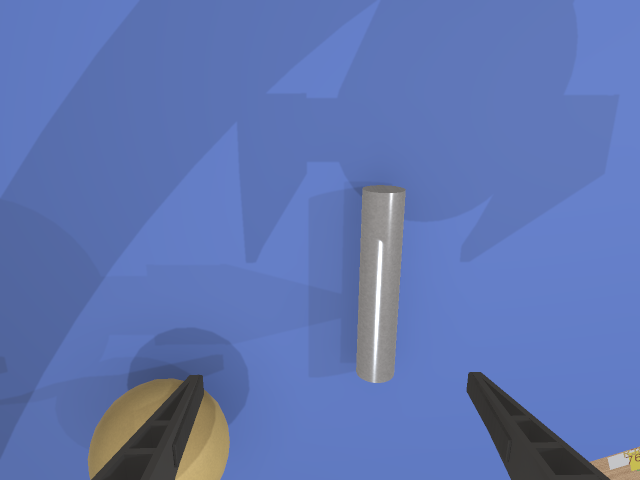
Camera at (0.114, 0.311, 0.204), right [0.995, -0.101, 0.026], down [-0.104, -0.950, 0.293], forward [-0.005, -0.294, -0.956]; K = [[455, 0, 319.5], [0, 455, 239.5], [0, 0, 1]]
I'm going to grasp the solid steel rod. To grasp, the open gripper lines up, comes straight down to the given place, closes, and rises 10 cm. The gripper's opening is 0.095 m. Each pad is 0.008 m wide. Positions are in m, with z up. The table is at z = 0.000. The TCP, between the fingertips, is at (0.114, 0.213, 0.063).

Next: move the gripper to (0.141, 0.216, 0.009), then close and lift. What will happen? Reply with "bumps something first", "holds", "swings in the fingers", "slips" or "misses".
holds

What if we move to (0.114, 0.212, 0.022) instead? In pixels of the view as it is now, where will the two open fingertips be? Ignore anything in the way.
(224, 332) and (436, 331)

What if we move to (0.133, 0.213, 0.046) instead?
(262, 353) and (501, 351)
